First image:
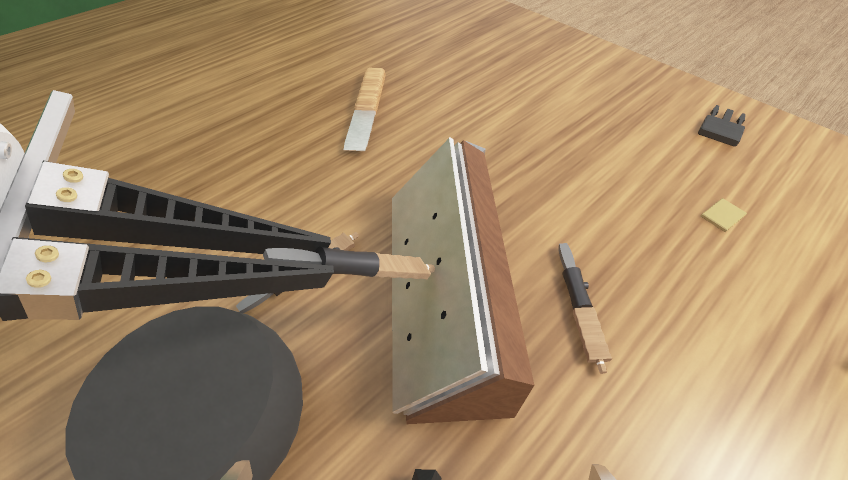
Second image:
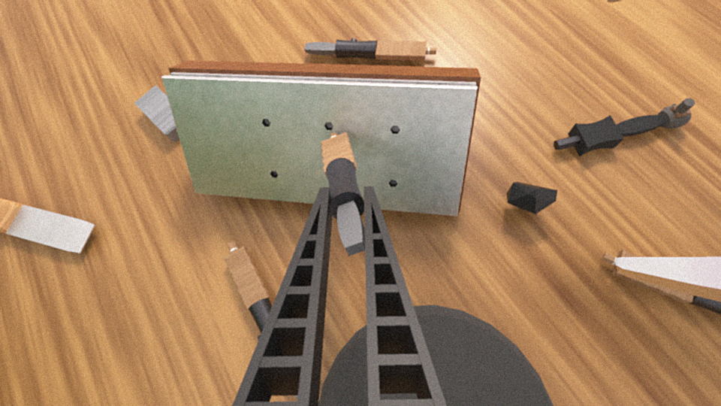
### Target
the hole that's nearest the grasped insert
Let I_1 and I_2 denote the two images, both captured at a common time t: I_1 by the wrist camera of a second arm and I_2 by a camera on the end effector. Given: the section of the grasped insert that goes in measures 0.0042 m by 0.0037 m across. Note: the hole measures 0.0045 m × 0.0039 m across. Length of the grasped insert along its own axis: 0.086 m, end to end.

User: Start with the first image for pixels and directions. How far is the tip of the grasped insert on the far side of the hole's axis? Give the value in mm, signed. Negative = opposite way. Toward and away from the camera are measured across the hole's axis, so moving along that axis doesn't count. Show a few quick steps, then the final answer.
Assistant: The first image: tip at (432, 268), hole at (438, 261)
The second image: tip at (334, 136), hole at (328, 126)
Let g be the gap along the axis, d the offset away from the first image's camera, and s the offset downward in the first image
s ≈ 4.9 mm
In the first image it looks 1.5 mm out along the axis: 0.84 g + 0.54 d - 0.01 s = 1.5
In the second image it looks 2.4 mm out along the axis: 0.43 g + 0.9 d + 0.1 s = 2.4
Solving: g = 0.7 mm, d = 1.8 mm
=> +1.8
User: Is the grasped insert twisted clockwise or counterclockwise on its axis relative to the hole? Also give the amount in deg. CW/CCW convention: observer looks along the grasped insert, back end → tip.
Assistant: Unclear from this view: somewhere between 7° clockwise and 22° counterclockwise. I'd look again from closer, or from another side.
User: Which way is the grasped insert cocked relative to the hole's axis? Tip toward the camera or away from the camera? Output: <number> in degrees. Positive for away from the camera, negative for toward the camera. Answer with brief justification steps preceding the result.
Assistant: If it were straight, the grasped insert would be seen about 58° from end-on
It's seen about 46° from end-on
Its back end leans 58 - 46 = 12° toward the camera, so its tip points away from the camera
=> +12
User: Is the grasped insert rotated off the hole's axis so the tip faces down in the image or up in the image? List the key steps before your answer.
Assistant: Tip at (432, 268)
50 mm back along its center line: (349, 262)
If it were straight, that would be at (345, 235)
The difference has a component of 23.2 px down in the image
At about 2.26 px/mm, that's 23.2 / 2.26 = 10.3 mm
Its back end leans asin(10.3 / 50) = 12° that way, so its tip points up in the image
=> up
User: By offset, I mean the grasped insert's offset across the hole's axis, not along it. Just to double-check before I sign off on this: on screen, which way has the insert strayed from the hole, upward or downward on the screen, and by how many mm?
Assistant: Downward, 4.9 mm
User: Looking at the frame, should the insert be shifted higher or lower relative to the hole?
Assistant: Higher
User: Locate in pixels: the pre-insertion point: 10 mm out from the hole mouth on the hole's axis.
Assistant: (423, 254)
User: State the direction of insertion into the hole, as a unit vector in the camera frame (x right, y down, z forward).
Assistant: [0.80, 0.33, 0.50]
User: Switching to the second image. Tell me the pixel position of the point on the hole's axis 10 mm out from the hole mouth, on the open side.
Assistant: (323, 134)
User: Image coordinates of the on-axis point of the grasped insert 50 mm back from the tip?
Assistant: (343, 185)
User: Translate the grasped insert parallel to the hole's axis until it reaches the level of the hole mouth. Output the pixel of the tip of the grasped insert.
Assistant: (334, 135)
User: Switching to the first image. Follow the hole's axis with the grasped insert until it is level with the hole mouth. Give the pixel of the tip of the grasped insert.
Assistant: (433, 269)
